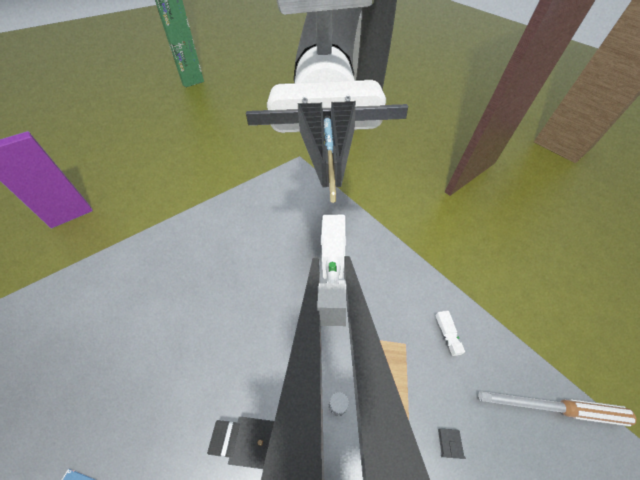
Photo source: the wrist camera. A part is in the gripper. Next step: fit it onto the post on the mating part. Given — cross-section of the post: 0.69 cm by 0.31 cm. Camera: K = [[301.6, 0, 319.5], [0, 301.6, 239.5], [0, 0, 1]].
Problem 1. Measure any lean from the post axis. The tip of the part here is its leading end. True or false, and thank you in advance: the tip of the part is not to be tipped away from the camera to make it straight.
True
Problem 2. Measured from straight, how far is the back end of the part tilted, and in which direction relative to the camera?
1.8°, toward the camera
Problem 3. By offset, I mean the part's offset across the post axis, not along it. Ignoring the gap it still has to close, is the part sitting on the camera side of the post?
Yes
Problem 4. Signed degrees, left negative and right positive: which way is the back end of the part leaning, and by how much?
-3.6°
